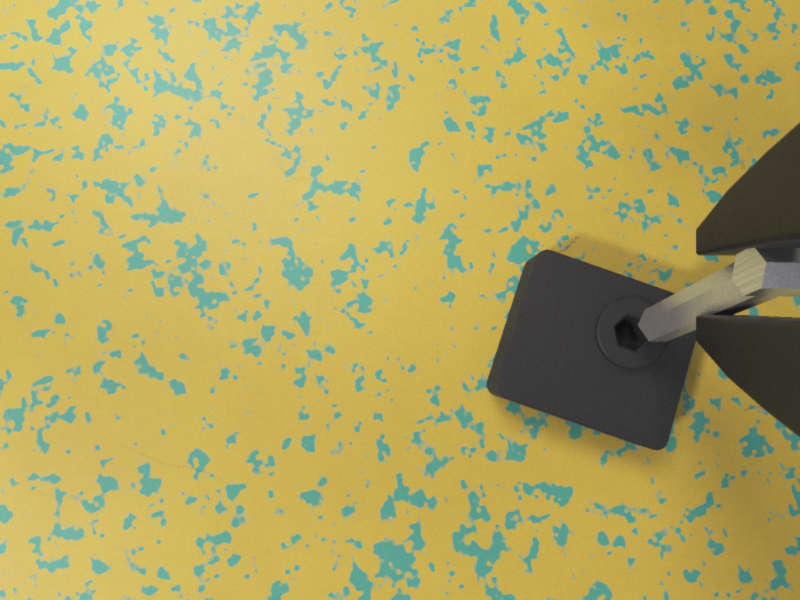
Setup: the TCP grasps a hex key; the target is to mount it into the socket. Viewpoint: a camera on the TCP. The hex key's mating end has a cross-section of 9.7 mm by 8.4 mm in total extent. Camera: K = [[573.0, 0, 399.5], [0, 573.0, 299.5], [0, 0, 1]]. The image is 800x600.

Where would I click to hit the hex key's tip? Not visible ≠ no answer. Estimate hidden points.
(654, 326)
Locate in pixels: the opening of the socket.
(632, 332)
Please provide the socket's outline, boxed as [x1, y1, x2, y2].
[615, 315, 649, 350]
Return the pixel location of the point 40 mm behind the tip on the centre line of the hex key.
(761, 276)
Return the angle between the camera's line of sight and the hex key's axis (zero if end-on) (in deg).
32°
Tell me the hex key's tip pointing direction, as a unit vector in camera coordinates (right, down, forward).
[-0.10, 0.28, 0.95]
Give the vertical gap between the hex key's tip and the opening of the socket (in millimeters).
9.7 mm
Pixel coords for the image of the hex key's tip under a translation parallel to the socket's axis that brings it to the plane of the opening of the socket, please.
(637, 328)
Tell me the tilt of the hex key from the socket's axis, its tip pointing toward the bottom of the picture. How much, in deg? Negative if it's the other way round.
9
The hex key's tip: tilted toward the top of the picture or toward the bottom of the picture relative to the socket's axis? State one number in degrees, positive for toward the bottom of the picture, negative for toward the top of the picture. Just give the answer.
9
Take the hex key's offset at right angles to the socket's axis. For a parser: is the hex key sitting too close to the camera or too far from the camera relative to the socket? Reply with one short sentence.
It is too far from the camera.
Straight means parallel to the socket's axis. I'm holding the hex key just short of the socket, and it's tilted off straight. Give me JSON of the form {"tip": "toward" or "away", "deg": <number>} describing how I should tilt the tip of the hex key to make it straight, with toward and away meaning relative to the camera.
{"tip": "away", "deg": 5}
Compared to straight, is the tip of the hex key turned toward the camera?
Yes
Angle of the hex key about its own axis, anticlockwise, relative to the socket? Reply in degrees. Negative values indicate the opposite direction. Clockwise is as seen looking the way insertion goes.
19
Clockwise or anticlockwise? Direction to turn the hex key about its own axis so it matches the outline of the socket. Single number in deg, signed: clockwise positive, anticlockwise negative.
19
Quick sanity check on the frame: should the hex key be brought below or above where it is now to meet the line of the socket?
Below
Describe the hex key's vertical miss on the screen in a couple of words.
Too far up
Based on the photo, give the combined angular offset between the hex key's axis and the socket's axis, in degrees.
10°
